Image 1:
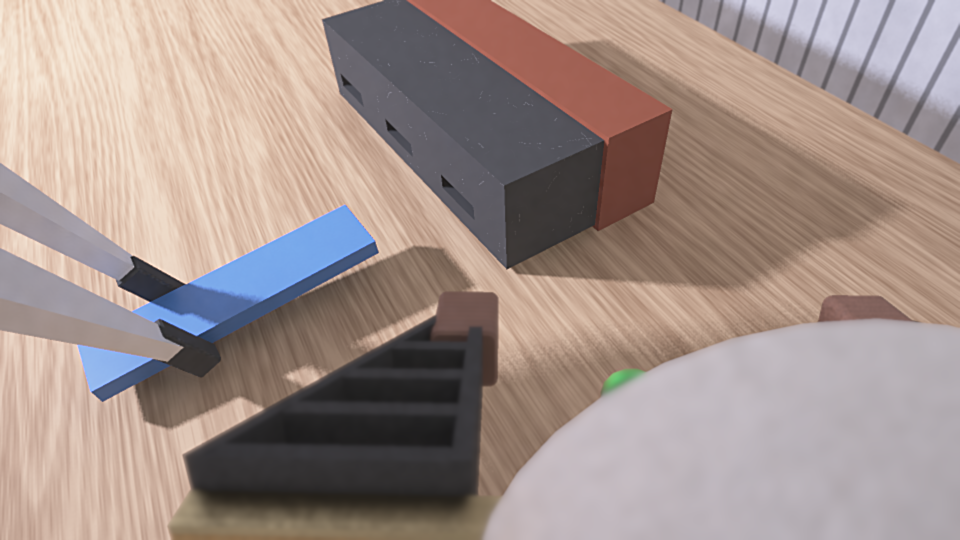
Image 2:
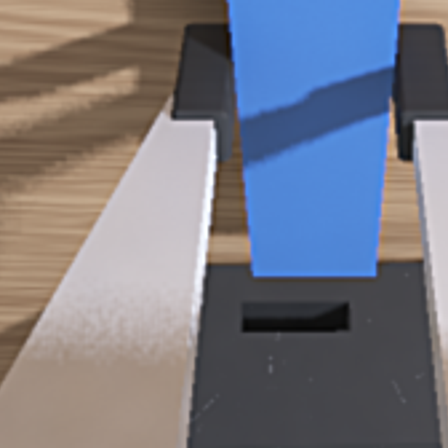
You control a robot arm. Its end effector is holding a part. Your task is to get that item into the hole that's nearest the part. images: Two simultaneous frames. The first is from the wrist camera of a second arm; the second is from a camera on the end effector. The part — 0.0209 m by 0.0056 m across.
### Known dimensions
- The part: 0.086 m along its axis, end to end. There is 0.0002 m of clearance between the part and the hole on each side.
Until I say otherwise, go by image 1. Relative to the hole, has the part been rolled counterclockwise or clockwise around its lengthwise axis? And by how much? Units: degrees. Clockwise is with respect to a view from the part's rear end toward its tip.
clockwise, 1 deg
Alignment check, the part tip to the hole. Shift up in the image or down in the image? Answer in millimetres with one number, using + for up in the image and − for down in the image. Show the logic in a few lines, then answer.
Tip at (362, 228), hole at (457, 196)
Gap along the axis ≈ 34.0 mm
Pushed straight in, it lands at (453, 188)
Its miss has a component of 9.4 px up in the image
Scale that way ≈ 2.98 px/mm
Offset = 9.4 / 2.98 = 3.2 mm
So: -3.2
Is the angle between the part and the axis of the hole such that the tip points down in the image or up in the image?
up
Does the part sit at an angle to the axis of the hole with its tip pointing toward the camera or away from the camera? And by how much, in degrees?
toward, 1 deg
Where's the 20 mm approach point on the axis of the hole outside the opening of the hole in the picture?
(405, 219)
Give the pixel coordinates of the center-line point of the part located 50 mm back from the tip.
(212, 305)
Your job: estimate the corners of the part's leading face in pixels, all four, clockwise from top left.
(345, 204), (375, 240), (379, 252), (349, 216)
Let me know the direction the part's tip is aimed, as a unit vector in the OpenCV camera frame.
[0.82, -0.48, 0.31]
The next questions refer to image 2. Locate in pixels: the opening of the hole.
(295, 317)
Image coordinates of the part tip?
(314, 260)
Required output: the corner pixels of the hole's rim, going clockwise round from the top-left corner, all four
(241, 302), (349, 301), (350, 331), (241, 333)
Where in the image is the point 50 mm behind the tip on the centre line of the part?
(314, 105)
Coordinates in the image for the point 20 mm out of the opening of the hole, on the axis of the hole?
(298, 279)
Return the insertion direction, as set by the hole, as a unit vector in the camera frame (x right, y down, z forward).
[-0.03, 0.58, 0.82]
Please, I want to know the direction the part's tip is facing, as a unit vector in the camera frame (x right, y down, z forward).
[0.00, 0.63, 0.78]
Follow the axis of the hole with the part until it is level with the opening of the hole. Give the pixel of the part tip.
(308, 327)
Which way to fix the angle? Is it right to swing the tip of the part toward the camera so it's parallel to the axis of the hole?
no
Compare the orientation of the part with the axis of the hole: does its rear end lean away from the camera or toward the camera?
away
